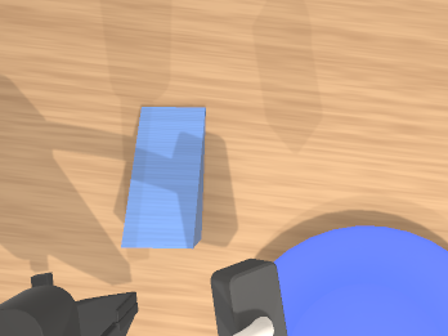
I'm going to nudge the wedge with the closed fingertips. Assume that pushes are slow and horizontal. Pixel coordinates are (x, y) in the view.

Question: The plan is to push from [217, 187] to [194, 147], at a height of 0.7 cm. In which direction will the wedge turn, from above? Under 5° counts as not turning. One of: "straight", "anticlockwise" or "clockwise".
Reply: anticlockwise

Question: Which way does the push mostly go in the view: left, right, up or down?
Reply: up
